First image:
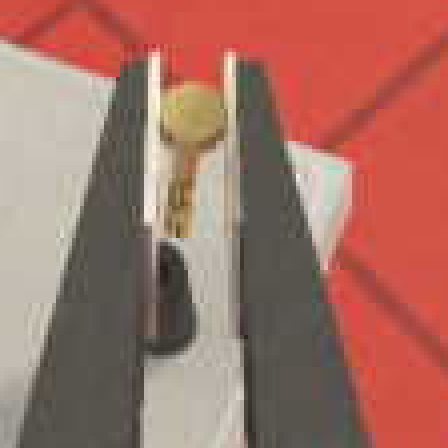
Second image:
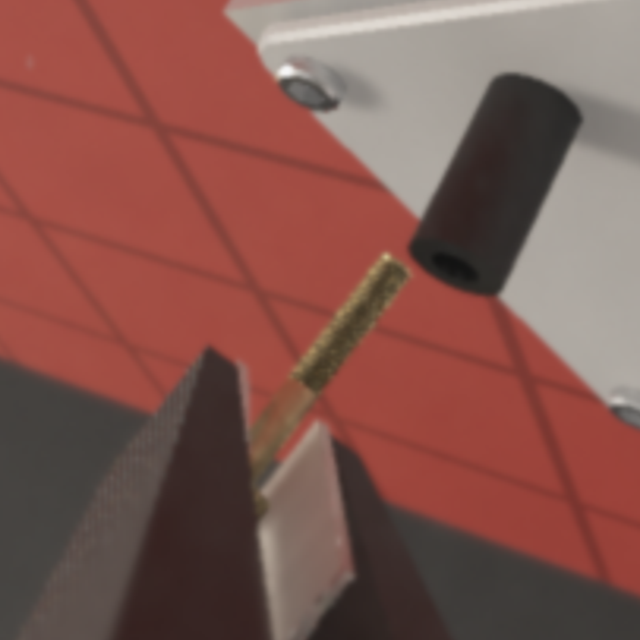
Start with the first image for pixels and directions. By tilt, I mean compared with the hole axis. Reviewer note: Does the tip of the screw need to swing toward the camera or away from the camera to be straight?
The tip needs to swing 3° away from the camera.
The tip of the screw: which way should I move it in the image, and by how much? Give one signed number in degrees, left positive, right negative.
-10°
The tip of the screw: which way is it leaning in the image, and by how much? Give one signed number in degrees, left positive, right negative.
10°
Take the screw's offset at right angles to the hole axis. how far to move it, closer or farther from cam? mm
closer, 4.2 mm
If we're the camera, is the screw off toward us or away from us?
away from us
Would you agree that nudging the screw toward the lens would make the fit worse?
No
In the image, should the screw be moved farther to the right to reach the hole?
No
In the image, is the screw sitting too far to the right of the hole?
Yes
